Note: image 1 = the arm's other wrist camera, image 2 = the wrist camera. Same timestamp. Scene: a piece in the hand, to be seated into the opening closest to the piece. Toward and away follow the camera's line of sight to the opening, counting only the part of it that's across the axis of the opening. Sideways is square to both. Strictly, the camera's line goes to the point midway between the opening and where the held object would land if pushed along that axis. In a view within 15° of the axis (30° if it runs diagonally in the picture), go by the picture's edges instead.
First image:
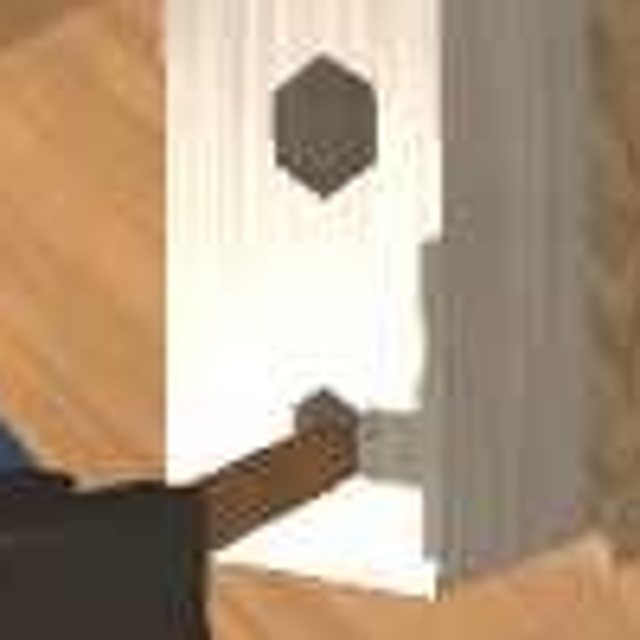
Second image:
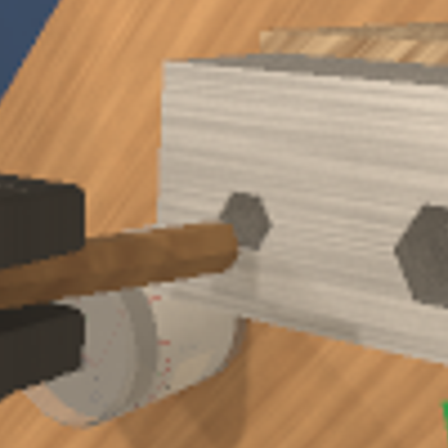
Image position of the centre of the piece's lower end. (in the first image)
x=332, y=452
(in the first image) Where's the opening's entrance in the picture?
x=324, y=430
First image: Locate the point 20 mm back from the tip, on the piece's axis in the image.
x=218, y=509
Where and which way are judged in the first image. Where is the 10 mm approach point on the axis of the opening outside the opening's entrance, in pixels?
x=272, y=440
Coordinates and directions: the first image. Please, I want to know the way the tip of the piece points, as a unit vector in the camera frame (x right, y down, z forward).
[0.72, -0.19, 0.67]
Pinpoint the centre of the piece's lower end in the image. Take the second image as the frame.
x=221, y=246
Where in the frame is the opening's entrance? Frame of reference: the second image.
x=244, y=222
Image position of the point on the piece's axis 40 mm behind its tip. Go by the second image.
x=17, y=275
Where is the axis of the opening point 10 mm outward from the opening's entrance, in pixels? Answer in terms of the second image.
x=208, y=232
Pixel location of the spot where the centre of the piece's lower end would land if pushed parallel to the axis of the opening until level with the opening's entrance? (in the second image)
x=233, y=242
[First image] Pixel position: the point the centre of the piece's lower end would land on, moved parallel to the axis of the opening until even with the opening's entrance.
x=350, y=448
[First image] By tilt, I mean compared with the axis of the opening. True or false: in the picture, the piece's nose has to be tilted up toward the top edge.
False
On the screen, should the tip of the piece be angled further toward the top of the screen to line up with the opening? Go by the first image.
No
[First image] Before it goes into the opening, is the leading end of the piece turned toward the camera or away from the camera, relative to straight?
toward
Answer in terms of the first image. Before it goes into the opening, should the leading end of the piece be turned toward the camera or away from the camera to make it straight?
away
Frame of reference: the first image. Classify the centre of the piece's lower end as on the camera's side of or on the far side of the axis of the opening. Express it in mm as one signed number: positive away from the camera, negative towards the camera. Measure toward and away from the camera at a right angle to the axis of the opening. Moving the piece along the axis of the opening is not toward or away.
-3.1
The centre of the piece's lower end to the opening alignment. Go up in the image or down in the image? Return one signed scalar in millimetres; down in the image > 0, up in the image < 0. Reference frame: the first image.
-2.7
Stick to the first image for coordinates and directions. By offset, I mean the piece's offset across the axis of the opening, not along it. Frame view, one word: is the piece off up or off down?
down
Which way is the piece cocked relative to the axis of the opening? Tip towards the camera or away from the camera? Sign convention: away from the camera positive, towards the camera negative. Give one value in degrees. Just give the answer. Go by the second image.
-9
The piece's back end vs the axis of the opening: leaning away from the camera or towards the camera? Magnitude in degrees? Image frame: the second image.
Away, 9 degrees
